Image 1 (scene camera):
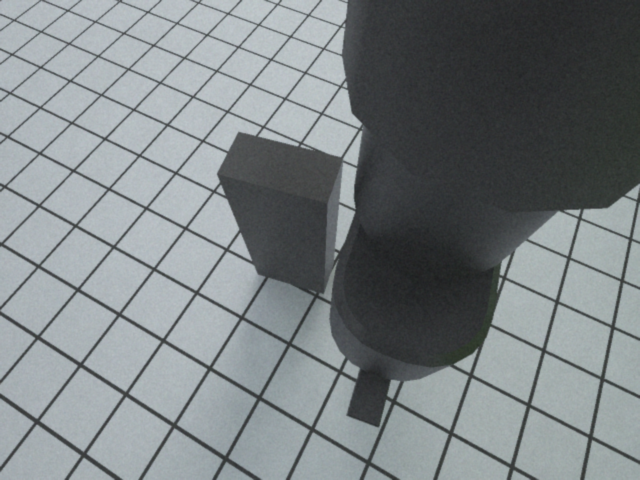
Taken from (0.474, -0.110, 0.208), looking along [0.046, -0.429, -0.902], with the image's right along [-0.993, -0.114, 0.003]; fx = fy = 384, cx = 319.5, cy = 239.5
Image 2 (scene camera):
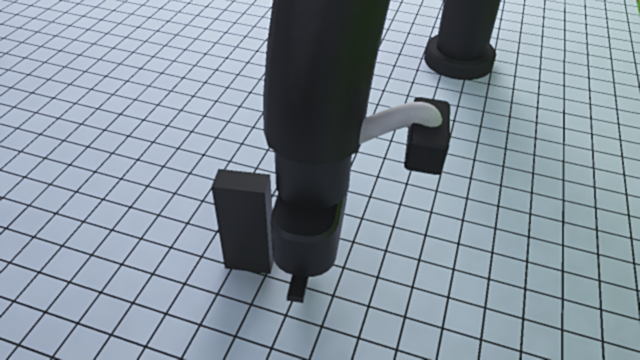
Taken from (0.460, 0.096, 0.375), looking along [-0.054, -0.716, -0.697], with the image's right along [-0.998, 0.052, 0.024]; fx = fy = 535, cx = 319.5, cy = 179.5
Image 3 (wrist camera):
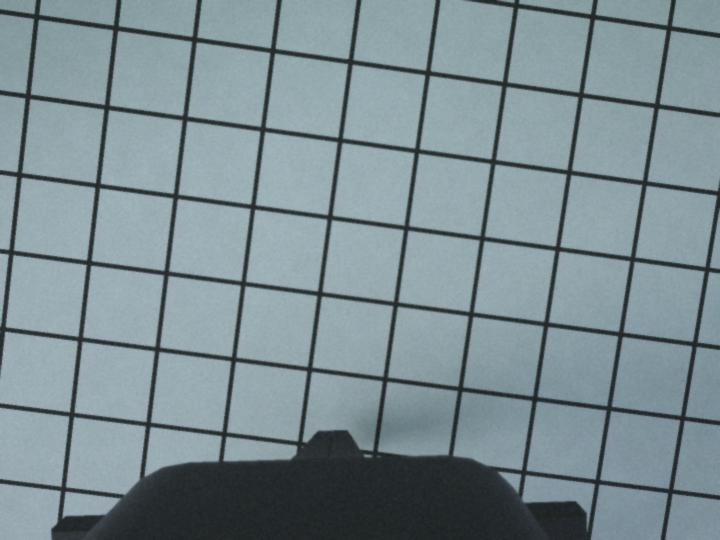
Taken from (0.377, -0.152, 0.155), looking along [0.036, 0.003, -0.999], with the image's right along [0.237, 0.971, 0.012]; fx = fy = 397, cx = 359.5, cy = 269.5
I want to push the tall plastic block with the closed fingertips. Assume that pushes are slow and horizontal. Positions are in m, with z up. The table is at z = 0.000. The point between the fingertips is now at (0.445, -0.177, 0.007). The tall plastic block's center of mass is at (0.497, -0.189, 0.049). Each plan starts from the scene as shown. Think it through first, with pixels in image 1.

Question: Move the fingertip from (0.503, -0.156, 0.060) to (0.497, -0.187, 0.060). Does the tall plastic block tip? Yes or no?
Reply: Center of mass: (290, 230)
Path: (261, 289) to (287, 222)
The push is 0.060 m up, and the edge of the base is 0.010 m past the center of mass.
Tipping takes table friction over about 0.2, and most tables have more.
Answer: Yes

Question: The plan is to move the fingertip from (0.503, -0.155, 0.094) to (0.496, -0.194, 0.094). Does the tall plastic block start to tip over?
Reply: Center of mass: (290, 230)
Path: (246, 257) to (287, 160)
The push is 0.094 m up, and the edge of the base is 0.010 m past the center of mass.
Tipping takes table friction over about 0.1, and most tables have more.
Answer: Yes.
